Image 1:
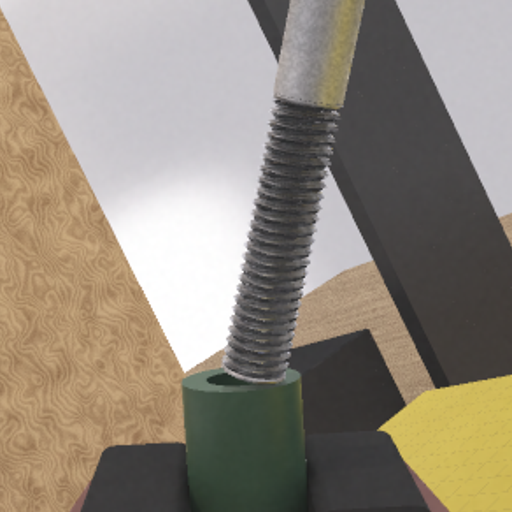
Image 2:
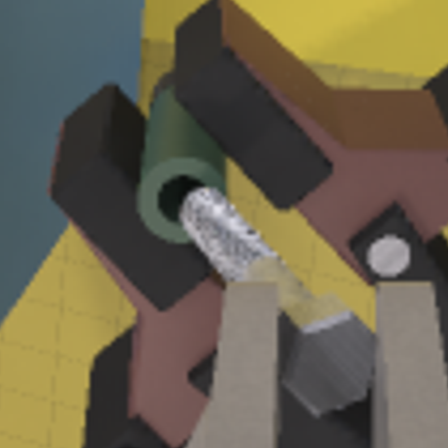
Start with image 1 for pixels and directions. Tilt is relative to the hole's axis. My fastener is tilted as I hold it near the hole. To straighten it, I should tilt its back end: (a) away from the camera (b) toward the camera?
a
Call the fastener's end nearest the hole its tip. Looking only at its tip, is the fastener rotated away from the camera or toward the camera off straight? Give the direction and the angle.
Away from the camera, 9.1°
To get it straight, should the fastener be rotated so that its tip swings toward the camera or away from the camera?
Toward the camera
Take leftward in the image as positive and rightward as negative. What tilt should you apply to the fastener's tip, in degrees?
-14.0°
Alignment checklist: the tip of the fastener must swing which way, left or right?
right
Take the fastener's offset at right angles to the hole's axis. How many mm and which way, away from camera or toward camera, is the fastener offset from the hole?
2 mm toward the camera.
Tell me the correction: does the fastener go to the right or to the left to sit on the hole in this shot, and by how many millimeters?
To the left, 1 millimeter
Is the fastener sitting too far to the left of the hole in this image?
No
